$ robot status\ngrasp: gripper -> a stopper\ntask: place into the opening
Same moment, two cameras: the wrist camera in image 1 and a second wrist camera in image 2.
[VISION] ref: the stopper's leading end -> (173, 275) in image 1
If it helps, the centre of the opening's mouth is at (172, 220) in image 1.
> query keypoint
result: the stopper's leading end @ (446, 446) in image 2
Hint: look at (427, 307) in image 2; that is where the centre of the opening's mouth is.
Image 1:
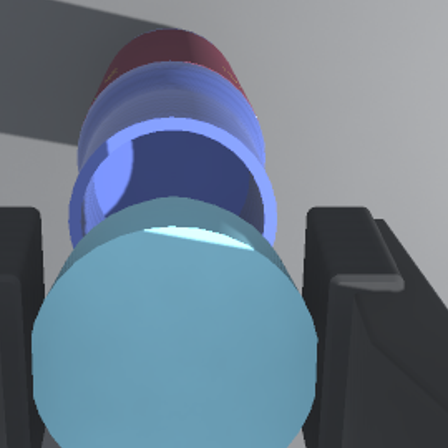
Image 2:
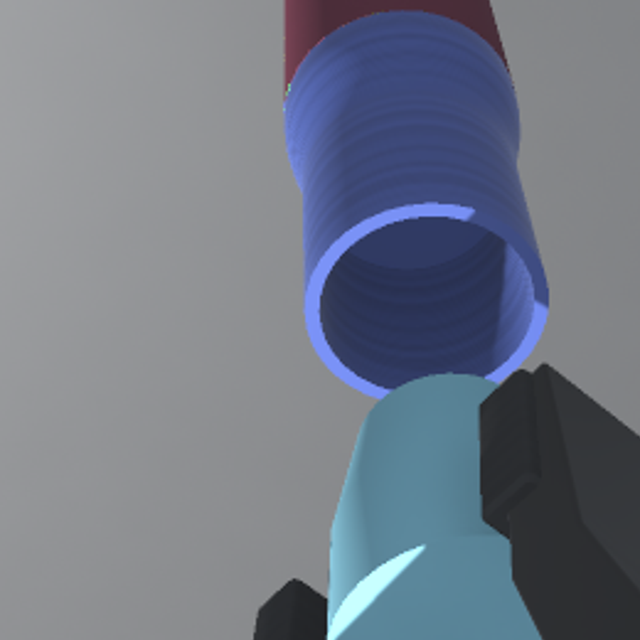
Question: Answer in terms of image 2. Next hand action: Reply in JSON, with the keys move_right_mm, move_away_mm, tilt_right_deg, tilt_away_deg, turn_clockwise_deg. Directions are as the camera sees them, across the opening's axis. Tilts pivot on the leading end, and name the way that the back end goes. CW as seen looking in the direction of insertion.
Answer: {"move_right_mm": 0.0, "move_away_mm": 0.0, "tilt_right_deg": 0, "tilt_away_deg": 0, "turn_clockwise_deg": 0}

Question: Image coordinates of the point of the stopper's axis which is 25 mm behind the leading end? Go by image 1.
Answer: (173, 355)

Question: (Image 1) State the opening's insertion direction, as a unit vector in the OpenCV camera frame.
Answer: [0.00, -0.27, 0.96]

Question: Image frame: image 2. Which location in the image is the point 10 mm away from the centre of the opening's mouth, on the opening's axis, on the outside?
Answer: (434, 358)

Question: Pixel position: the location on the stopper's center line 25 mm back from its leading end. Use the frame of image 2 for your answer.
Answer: (472, 623)

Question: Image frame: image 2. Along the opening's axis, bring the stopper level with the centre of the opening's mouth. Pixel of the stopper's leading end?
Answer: (427, 307)

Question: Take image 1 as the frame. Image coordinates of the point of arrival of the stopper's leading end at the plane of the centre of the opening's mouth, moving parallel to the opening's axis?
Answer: (172, 220)
